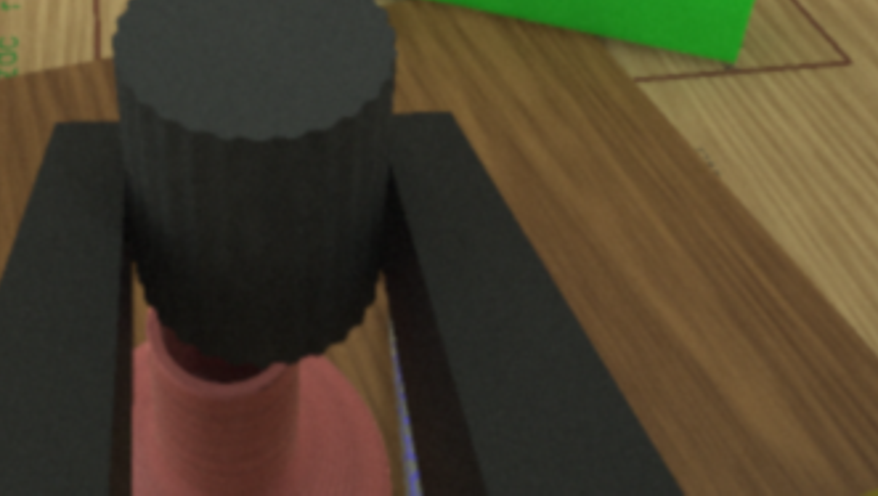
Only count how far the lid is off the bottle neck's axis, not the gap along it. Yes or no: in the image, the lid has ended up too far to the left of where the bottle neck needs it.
No
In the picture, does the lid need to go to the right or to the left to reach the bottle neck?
It needs to go to the left.
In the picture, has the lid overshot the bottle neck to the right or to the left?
It has overshot to the right.
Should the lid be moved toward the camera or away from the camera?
away from the camera
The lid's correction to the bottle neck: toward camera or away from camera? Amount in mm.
Away from camera, 5.0 mm.
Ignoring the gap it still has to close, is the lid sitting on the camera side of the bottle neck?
Yes
